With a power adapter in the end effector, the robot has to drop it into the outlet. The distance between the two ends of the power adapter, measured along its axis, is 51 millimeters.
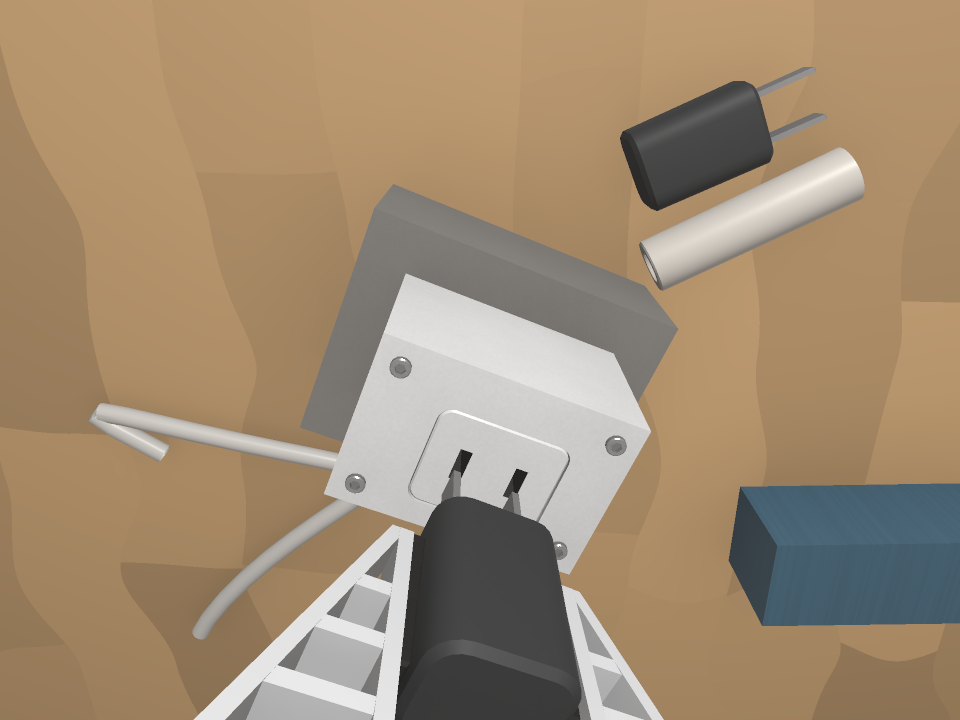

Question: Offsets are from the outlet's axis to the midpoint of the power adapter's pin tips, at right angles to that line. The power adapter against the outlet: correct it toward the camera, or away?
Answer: away
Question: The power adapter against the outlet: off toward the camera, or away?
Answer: toward the camera
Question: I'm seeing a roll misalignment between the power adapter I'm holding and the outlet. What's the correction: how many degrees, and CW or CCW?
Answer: 2° CCW
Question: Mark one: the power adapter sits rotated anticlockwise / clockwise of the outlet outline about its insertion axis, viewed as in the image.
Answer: clockwise
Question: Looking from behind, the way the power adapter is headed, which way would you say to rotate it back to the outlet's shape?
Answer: Counterclockwise.
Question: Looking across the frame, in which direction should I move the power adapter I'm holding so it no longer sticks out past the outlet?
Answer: To the right.
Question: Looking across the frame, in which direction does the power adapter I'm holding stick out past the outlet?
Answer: To the left.
